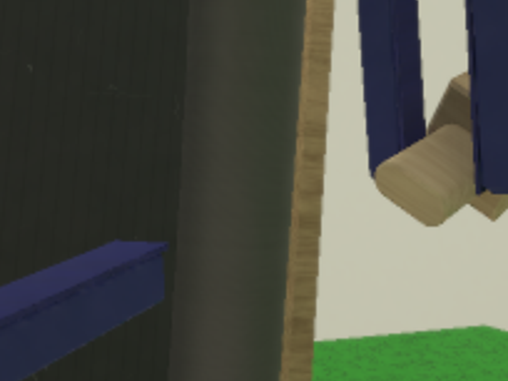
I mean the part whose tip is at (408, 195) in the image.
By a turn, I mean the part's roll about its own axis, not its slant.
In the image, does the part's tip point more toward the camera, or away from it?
Toward
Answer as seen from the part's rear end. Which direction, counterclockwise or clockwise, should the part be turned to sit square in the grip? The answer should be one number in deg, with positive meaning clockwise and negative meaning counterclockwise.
+32
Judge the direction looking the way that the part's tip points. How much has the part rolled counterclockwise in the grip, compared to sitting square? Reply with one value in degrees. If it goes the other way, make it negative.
+32
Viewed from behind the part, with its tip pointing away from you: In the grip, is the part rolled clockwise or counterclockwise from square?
Counterclockwise
